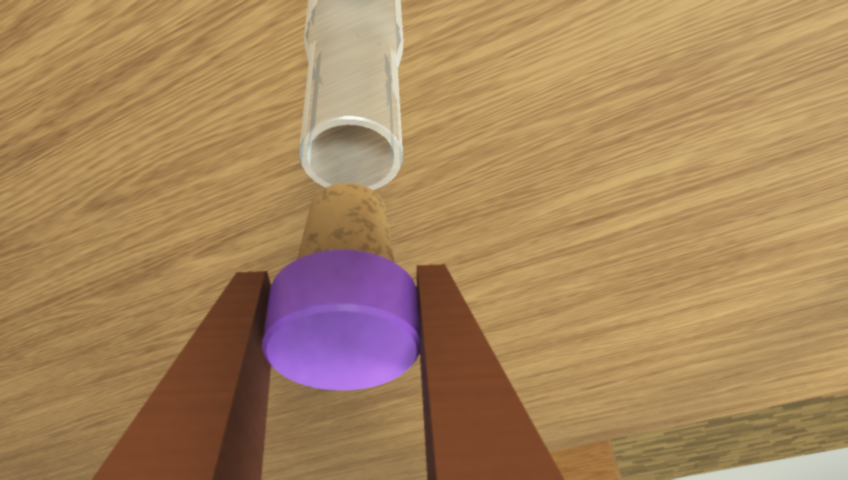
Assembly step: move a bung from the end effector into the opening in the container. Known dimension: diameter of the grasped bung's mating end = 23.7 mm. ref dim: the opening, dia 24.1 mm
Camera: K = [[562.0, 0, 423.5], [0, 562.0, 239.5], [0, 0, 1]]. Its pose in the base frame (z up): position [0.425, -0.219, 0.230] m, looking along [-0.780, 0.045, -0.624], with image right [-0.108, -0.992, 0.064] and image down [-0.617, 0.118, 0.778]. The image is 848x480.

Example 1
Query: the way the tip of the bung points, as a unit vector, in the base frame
[-0.06, 0.01, -1.00]
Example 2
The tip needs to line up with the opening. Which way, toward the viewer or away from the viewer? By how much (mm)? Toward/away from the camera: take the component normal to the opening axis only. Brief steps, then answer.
Tip at (348, 210), opening at (351, 158)
Gap along the axis ≈ 17.9 mm
Pushed straight in, it lands at (349, 163)
Its miss has a component of 5.1 px away from the viewer
Scale that way ≈ 2.62 px/mm
Offset = 5.1 / 2.62 = 1.9 mm
Answer: Toward, 1.9 mm
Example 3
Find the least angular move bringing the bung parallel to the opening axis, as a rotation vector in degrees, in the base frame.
[0, -4, 0]
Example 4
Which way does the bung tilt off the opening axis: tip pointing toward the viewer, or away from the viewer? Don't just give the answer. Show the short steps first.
If it were straight, the bung would be seen about 48° from end-on
It's seen about 45° from end-on
Its back end leans 48 - 45 = 3° toward the viewer, so its tip points away from the viewer
Answer: Away
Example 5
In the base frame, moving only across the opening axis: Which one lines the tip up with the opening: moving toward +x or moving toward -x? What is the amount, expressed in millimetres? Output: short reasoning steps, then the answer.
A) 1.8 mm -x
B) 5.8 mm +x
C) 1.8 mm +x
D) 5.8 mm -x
Move to the right ≈ 0.4 mm, along [-0.23, -0.97, 0.00]
Move away from the viewer ≈ -1.9 mm, along [-0.97, 0.23, 0.00]
x: 0.4 × -0.23 + -1.9 × -0.97 = 1.8 mm
Answer: C
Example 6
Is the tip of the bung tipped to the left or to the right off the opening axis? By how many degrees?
0 deg
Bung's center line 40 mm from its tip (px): (343, 342)
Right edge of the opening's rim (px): (394, 160)
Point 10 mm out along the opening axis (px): (350, 184)
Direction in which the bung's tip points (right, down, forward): [-0.06, -0.74, 0.67]
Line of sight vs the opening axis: 43 deg
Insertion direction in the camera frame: [-0.06, -0.78, 0.62]
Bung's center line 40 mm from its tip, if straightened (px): (344, 348)
